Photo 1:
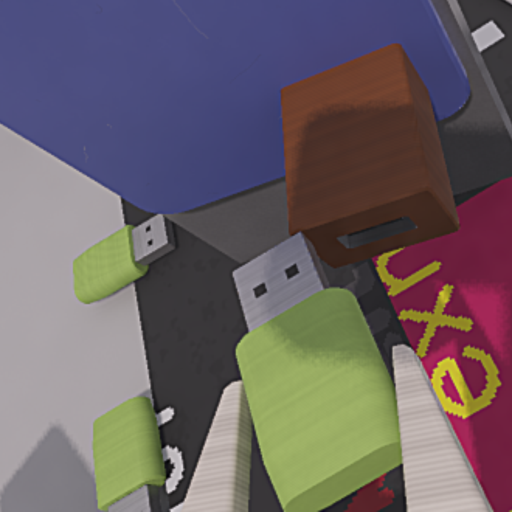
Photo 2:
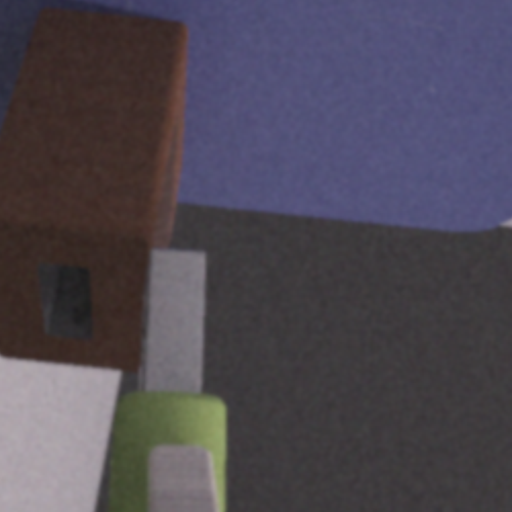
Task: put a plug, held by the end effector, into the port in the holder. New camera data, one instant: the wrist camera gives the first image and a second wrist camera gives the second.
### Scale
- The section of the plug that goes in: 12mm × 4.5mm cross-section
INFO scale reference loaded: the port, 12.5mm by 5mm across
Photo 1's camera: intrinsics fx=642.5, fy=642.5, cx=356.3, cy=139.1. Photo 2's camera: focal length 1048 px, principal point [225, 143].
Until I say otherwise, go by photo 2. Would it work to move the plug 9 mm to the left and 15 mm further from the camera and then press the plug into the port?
No. Tilt the plug's rear end 7° to the left and 17° nearer to the camera, pivoting on its tip. Twist it 4° anticlockwise, as seen from its rear end. Then make that move, and push it straight in.
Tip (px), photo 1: [272, 257]
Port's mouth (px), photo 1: [377, 232]
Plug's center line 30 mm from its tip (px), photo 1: [339, 449]
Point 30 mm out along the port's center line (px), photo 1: [406, 431]
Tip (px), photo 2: [172, 271]
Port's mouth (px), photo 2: [66, 303]
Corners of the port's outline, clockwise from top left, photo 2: [36, 262], [89, 267], [93, 340], [45, 335]
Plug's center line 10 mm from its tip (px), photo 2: [167, 388]
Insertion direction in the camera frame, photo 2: [0.09, -0.72, 0.69]
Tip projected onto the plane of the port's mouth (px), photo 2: [179, 230]
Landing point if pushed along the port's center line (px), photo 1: [271, 231]

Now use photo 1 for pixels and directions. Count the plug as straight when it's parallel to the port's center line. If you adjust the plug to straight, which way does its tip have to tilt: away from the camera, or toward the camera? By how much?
Toward the camera, 12 degrees
